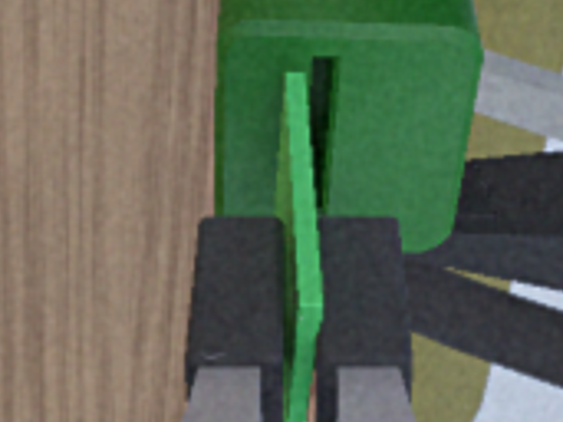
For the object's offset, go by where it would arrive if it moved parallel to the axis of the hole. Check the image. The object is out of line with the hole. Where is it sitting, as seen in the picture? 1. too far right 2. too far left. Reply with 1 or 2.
2
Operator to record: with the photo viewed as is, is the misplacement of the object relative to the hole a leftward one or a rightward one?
Leftward
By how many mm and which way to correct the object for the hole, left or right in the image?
3 mm right
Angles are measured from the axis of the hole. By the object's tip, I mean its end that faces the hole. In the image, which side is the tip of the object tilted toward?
Left
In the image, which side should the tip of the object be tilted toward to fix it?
Right
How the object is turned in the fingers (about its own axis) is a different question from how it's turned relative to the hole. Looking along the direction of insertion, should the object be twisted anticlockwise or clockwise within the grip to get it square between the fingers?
anticlockwise
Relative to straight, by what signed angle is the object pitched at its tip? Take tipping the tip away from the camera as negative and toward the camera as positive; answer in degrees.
+2°
